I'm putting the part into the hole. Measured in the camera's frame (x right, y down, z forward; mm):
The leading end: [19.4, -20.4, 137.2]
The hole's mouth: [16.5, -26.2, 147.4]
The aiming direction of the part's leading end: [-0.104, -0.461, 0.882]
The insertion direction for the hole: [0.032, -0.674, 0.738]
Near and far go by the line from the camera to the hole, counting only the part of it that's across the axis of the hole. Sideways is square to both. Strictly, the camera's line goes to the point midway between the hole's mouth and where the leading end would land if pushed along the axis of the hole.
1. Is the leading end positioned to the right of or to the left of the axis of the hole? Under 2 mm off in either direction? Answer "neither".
Right
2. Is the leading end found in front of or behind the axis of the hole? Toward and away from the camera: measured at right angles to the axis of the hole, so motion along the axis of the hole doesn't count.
In front
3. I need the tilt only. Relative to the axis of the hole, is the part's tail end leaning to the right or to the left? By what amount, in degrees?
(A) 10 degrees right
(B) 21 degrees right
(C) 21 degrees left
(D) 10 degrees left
A
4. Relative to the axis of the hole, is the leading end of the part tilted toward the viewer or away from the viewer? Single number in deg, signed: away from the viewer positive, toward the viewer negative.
13
